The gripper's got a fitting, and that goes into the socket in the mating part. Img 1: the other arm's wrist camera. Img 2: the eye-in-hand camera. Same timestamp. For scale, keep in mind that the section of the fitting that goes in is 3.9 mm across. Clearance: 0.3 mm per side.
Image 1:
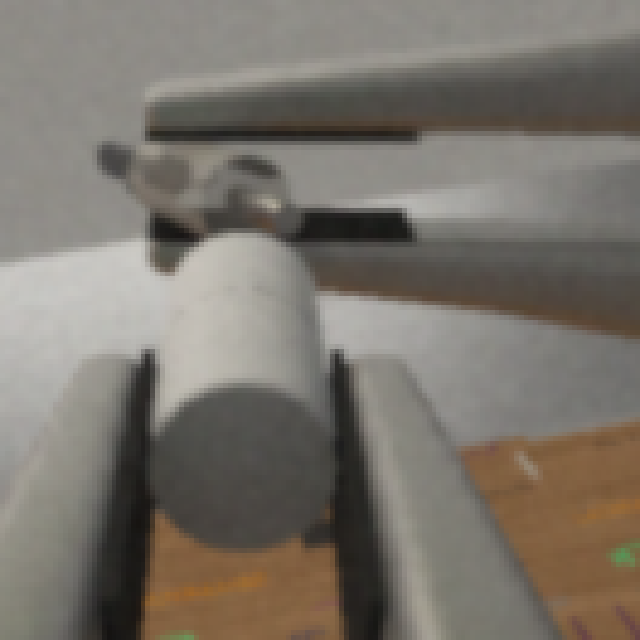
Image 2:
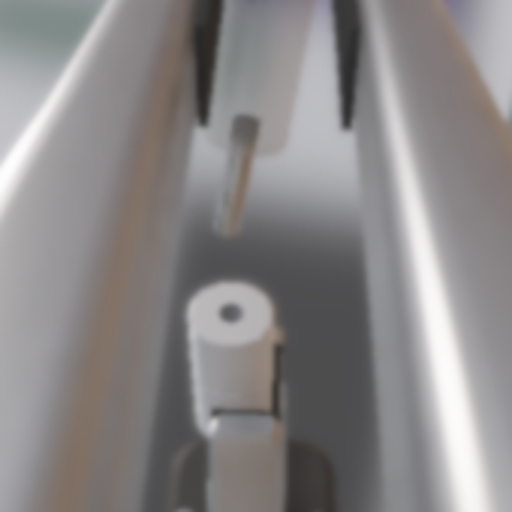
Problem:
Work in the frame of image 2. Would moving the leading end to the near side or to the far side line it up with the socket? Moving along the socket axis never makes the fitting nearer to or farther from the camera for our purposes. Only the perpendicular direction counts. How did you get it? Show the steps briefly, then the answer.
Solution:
Image 2: leading end at [226, 230], socket at [231, 313]
Image 1: leading end at [287, 219], socket at [243, 302]
Let g be the gap along the axis, d the offset away from image 2's camera, and s the offset to the right in image 2
s ≈ -0.5 mm
In image 2 it looks 12.3 mm out along the axis: 0.61 g + 0.79 d = 12.3
In image 1 it looks 5.1 mm across the axis (right is positive): -1.0 d - 0.07 s = 5.1
Solving: g = 26.7 mm, d = -5.1 mm
Answer: Far side
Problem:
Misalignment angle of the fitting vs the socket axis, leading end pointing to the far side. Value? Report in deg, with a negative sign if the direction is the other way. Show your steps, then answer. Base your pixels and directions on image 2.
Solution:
If it were straight, the fitting would be seen about 43° from end-on
It's seen about 61° from end-on
Its rear end leans 61 - 43 = 18° to the far side, so its leading end points to the near side
Answer: -18
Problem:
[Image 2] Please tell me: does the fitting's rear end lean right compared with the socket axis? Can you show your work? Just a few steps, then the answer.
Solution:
Leading end at [226, 230]
30 mm back along its center line: [262, 37]
If it were straight, that would be at [223, 66]
The difference has a component of 40.9 px right
At about 7.69 px/mm, that's 40.9 / 7.69 = 5.3 mm
Its rear end leans asin(5.3 / 30) = 10° that way, so its leading end points left
Answer: Yes
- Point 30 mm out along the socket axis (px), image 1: [242, 212]
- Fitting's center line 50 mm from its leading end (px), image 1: [171, 176]
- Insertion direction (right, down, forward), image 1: [-0.02, 0.42, -0.91]
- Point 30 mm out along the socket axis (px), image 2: [229, 190]
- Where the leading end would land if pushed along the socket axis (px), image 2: [228, 336]
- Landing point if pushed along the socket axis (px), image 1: [295, 300]
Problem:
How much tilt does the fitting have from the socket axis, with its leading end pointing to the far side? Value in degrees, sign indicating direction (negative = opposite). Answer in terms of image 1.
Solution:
-8
